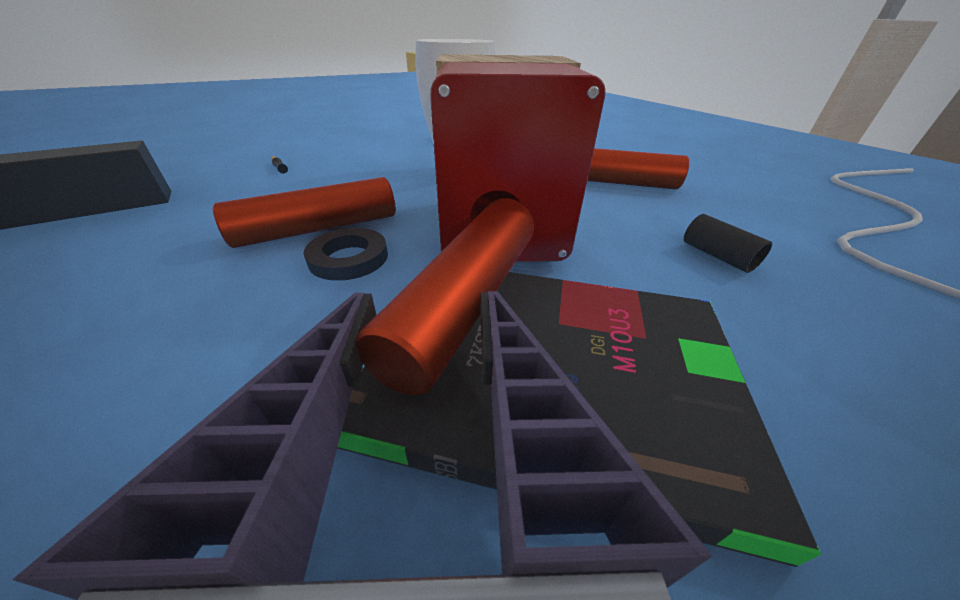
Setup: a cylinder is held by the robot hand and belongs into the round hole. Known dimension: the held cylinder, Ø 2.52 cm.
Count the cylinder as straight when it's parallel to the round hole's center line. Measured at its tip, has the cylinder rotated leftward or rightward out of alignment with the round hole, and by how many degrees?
Rightward, 25°
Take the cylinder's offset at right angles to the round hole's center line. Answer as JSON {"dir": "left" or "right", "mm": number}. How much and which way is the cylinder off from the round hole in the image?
{"dir": "right", "mm": 5.0}
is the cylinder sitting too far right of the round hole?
yes
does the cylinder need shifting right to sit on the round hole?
no
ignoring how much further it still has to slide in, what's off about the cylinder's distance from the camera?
it's too far
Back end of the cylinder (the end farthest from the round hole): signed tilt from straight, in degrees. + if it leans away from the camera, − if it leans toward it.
-6°
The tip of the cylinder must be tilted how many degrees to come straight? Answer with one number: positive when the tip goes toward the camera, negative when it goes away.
+6°
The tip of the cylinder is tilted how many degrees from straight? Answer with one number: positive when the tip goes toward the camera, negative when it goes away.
-6°
